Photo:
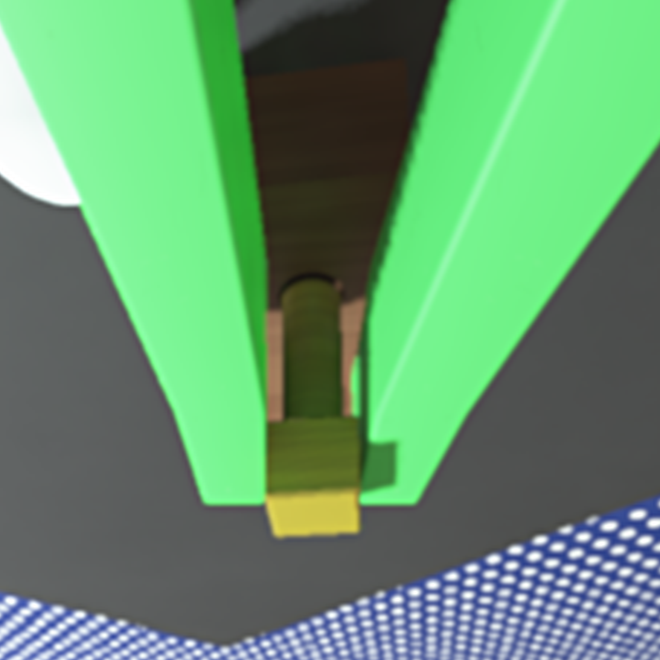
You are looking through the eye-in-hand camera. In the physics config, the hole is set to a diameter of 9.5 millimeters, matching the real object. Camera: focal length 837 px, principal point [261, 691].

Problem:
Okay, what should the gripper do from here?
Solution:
It's lined up and straight, so slide it straight in.
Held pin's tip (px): [311, 297]
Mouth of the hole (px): [311, 296]
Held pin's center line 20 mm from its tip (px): [313, 421]
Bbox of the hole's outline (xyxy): [278, 272, 344, 318]
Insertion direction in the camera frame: [0.00, -0.97, 0.24]
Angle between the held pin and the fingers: 90°
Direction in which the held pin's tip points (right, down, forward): [0.00, -0.97, 0.25]
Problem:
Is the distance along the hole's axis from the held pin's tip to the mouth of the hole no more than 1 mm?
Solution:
Yes
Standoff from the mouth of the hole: 0.2 mm
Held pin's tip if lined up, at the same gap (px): [311, 297]
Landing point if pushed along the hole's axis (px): [311, 296]
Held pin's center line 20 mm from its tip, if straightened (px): [313, 421]
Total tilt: 0°
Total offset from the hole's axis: 0.0 mm
